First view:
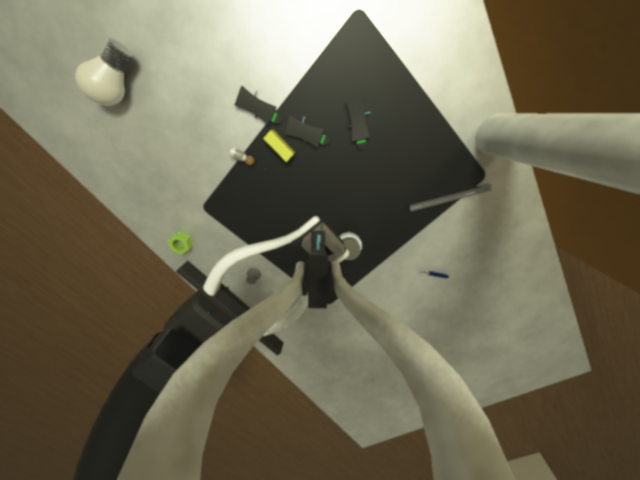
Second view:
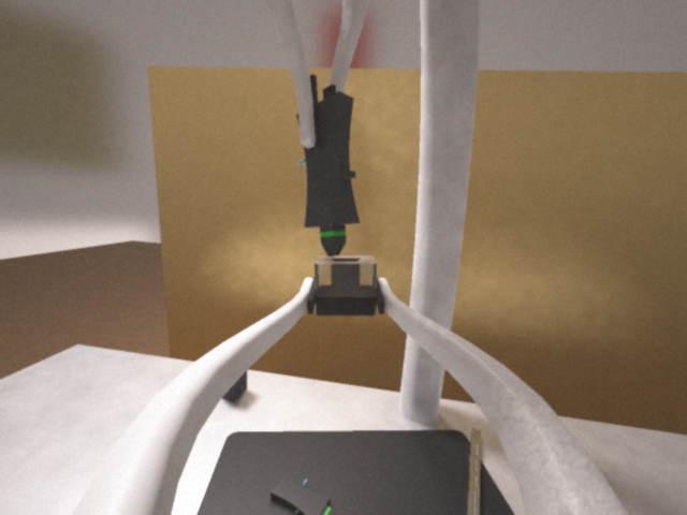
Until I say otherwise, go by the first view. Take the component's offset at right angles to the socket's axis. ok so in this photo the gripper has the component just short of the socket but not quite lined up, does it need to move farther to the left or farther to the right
farther to the right
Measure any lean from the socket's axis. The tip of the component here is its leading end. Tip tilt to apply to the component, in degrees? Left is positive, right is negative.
-2°
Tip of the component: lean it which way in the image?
Right
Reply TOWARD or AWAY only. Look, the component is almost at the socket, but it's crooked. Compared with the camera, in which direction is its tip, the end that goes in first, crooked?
AWAY
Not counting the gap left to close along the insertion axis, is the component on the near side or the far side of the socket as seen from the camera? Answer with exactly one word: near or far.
near
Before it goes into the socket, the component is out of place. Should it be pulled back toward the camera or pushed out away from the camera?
Pushed out
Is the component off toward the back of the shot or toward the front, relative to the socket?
Toward the front
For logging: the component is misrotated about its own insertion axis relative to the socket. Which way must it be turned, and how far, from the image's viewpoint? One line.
counterclockwise 43 degrees
